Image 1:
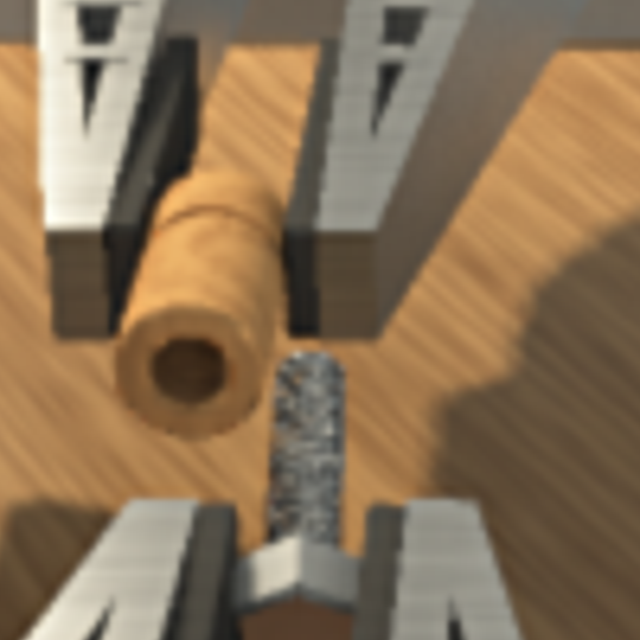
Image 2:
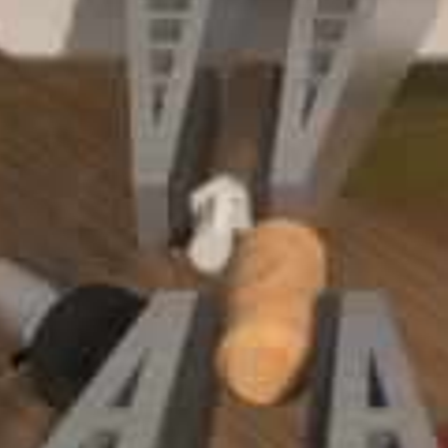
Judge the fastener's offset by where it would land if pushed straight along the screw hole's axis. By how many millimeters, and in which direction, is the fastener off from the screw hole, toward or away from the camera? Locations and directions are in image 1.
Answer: 2 mm toward the camera

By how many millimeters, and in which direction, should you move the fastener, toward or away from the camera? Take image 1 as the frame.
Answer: 2 mm away from the camera

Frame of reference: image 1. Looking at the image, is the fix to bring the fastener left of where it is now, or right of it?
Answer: The fix is to bring it left.

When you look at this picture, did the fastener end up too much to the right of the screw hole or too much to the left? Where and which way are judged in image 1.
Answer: right

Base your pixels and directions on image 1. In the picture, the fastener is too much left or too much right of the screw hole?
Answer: Too much right

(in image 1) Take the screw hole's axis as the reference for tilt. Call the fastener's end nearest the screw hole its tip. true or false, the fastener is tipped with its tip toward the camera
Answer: true

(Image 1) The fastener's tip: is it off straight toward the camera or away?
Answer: Toward, by 13°.

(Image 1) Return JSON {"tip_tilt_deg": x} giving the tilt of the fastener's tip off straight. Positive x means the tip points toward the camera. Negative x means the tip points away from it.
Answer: {"tip_tilt_deg": 13}

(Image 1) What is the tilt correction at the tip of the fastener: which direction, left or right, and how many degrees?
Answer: Right, 5°
